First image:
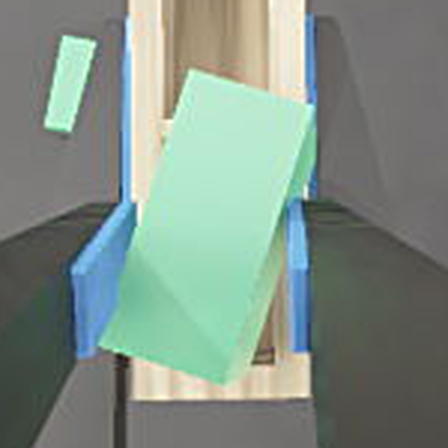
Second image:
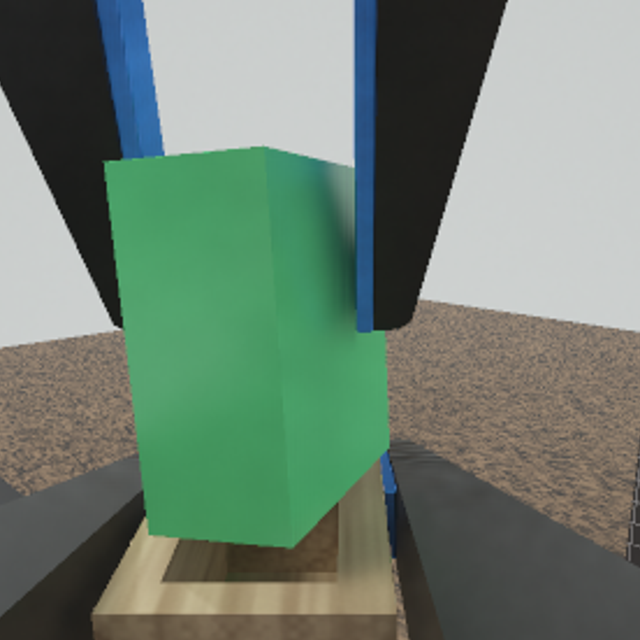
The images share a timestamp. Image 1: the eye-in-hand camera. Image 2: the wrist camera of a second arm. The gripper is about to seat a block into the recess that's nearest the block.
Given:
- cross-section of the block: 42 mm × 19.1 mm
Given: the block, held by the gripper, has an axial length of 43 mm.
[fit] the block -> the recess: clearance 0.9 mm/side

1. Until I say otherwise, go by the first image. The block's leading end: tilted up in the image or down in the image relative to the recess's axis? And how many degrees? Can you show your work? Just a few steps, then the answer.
Leading end at (233, 250)
30 mm back along its center line: (216, 233)
If it were straight, that would be at (226, 253)
The difference has a component of 19.9 px up in the image
At about 6.39 px/mm, that's 19.9 / 6.39 = 3.1 mm
Its tail end leans asin(3.1 / 30) = 6° that way, so its leading end points down in the image
=> down, 6°

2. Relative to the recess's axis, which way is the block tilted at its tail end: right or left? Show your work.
Leading end at (233, 250)
30 mm back along its center line: (216, 233)
If it were straight, that would be at (226, 253)
The difference has a component of 10.0 px left
At about 6.37 px/mm, that's 10.0 / 6.37 = 1.6 mm
Its tail end leans asin(1.6 / 30) = 3° that way, so its leading end points right
=> left

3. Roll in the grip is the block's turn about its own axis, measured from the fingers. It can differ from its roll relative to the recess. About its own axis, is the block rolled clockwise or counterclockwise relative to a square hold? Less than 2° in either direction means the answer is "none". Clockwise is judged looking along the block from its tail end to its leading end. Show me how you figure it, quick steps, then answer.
Across its leading end, its midline runs from (198, 358) to (267, 145)
Square in the fingers, that would run from (234, 364) to (232, 141)
So it's rolled about 18° clockwise
=> clockwise

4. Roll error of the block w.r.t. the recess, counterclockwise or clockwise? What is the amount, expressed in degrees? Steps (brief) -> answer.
Across its leading end, its midline runs from (198, 358) to (267, 145)
Matched to the recess, that would run from (233, 364) to (232, 141)
So it's rolled about 18° clockwise
=> clockwise, 18°

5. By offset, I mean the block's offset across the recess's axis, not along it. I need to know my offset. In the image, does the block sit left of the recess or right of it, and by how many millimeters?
Right of it, 3.0 mm

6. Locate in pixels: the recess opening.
(218, 250)

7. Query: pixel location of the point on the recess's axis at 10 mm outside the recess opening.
(215, 251)

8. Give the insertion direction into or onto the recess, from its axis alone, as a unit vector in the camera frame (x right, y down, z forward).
[0.00, 0.06, 1.00]

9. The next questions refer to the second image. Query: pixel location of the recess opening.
(267, 501)

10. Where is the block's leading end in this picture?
(287, 484)

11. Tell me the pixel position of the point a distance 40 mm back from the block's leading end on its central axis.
(266, 194)

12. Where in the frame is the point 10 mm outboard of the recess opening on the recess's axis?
(264, 436)

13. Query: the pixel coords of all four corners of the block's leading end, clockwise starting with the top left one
(148, 535), (283, 443), (389, 447), (293, 548)

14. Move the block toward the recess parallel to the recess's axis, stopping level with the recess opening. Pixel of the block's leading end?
(287, 501)

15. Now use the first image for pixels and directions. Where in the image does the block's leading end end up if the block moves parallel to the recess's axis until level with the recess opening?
(233, 250)

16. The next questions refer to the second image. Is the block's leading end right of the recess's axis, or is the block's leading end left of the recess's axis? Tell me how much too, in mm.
right, 3.0 mm

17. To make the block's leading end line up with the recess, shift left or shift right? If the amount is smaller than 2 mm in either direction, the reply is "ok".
left

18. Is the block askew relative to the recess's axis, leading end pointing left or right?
right

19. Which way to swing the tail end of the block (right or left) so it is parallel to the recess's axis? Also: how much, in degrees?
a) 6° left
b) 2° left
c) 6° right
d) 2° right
d
